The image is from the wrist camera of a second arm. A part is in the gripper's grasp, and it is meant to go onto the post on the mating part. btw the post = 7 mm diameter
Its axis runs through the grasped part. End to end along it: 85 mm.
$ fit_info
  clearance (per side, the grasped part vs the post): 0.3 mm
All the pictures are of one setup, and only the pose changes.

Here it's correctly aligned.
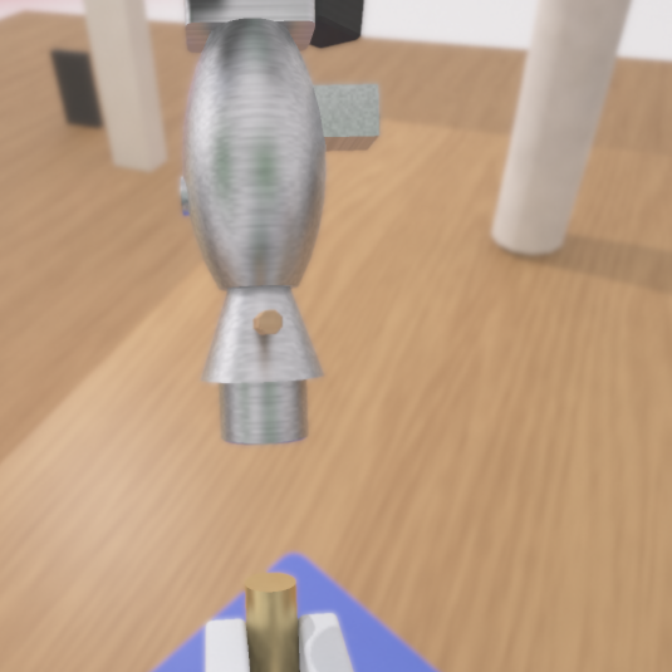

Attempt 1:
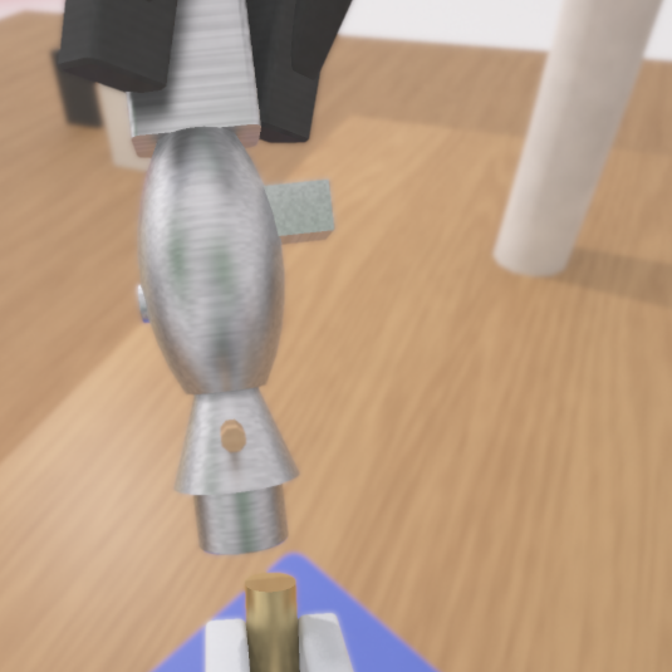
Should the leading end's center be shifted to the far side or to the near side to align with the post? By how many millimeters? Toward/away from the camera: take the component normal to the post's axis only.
far side, 2.9 mm

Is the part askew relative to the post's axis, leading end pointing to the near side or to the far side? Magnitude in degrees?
near side, 3°

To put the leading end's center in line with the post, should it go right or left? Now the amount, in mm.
right, 3.2 mm

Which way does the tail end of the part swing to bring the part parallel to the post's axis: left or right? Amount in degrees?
right, 4°
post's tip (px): [270, 581]

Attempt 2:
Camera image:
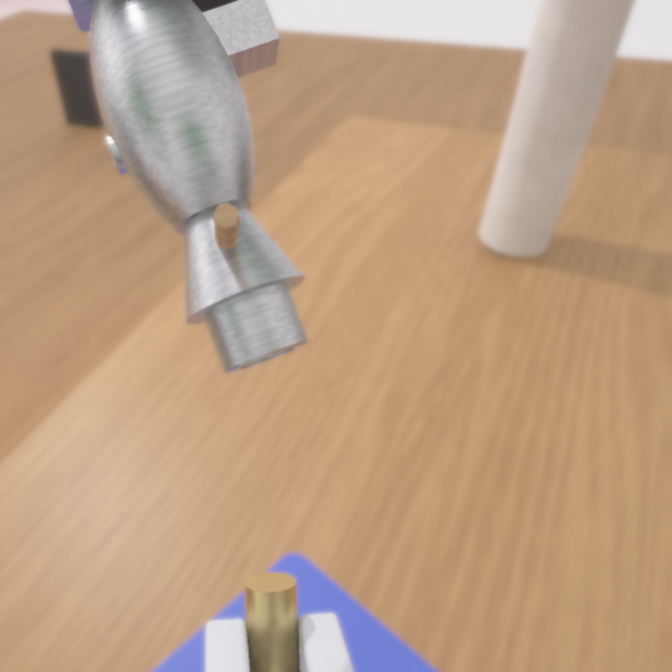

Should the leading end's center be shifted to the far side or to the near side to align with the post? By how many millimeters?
far side, 1.5 mm

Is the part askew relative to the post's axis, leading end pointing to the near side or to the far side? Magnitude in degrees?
near side, 5°

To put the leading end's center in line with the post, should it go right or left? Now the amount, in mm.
left, 0.7 mm

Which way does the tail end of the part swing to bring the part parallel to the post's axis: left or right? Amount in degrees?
right, 18°
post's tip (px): [270, 581]

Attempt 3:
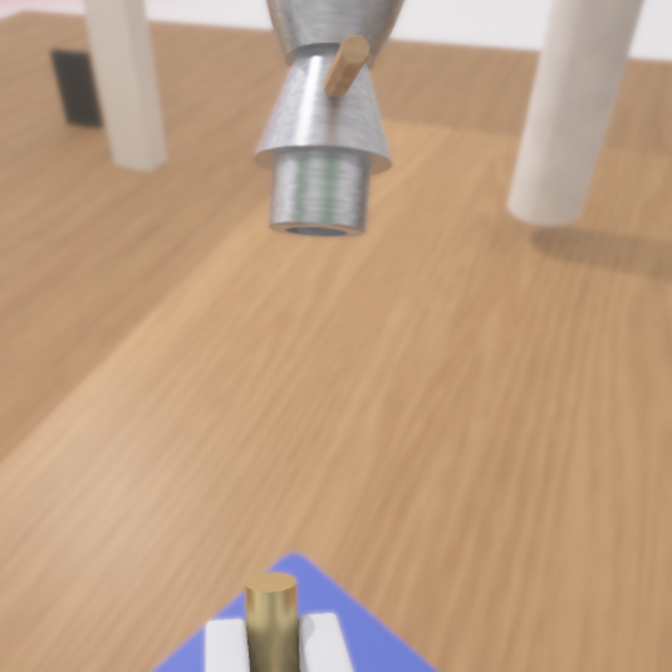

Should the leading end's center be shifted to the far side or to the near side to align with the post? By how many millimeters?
far side, 6.6 mm

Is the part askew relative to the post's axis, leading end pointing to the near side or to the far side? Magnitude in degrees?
far side, 2°

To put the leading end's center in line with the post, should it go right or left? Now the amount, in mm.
left, 7.5 mm

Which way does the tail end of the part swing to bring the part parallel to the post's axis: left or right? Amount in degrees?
left, 6°
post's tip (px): [270, 581]

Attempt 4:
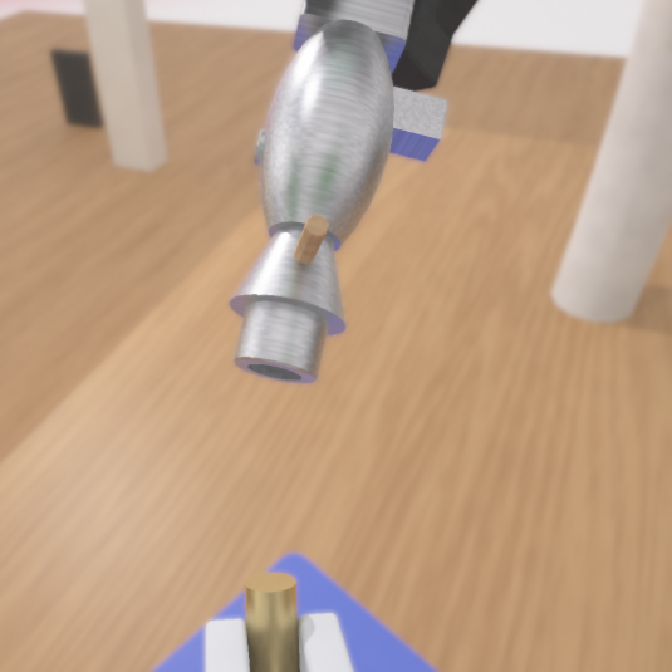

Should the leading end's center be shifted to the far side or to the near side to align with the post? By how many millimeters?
near side, 2.4 mm

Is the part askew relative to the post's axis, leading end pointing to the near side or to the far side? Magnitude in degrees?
near side, 15°

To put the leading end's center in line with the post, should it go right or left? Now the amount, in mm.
left, 1.7 mm

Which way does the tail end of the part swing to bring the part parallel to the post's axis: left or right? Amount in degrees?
left, 15°
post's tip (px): [270, 581]
